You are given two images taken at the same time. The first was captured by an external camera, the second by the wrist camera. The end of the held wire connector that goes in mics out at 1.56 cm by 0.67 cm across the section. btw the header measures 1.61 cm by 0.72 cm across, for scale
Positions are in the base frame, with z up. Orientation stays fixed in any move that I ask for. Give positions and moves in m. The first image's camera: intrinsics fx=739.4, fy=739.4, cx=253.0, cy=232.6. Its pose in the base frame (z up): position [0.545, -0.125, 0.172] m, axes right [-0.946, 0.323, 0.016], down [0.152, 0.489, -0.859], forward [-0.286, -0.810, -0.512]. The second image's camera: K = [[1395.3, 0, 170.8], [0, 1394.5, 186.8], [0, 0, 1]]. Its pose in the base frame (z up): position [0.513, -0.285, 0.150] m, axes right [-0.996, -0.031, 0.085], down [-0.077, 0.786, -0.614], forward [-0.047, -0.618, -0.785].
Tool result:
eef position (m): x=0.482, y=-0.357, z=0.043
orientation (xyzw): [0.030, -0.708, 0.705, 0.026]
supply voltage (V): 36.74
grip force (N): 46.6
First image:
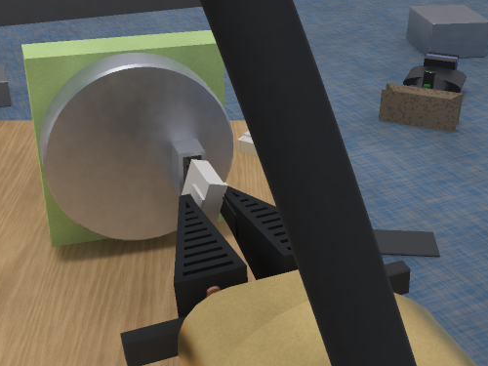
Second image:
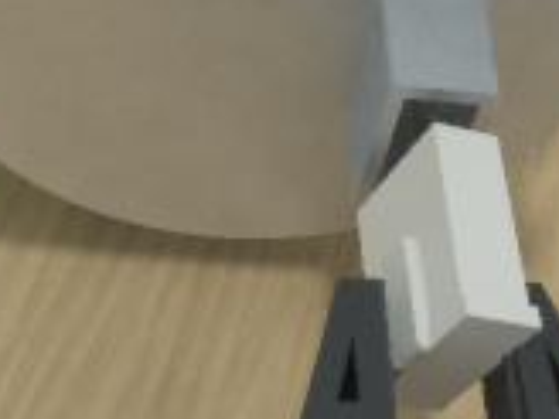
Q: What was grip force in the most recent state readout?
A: 46.6 N
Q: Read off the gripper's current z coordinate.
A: 0.043
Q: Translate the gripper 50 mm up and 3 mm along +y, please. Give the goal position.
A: x=0.482, y=-0.354, z=0.093
